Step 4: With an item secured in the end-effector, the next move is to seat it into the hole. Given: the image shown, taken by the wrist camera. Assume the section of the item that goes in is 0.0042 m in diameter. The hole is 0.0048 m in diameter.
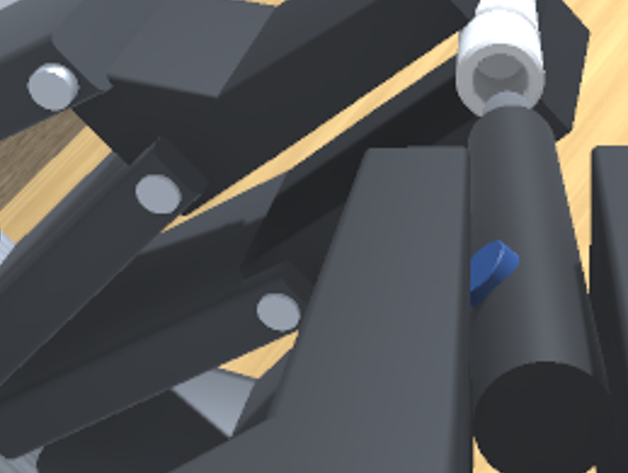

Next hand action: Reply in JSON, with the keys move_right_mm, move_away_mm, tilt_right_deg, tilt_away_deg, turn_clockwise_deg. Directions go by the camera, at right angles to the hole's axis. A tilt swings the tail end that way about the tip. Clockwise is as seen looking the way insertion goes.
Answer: {"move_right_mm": -0.5, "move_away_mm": -2.4, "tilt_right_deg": -2, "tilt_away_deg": 0, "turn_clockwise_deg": 0}
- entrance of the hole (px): (500,81)
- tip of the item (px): (507,113)
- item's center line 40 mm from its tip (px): (540,388)
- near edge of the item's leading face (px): (506,90)
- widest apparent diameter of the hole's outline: 55 px
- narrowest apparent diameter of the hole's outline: 51 px
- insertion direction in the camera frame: [0.01, -0.26, 0.97]
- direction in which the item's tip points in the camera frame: [-0.02, -0.26, 0.97]
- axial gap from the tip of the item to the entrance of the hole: 1.5 mm
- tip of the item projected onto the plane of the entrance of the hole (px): (507,106)
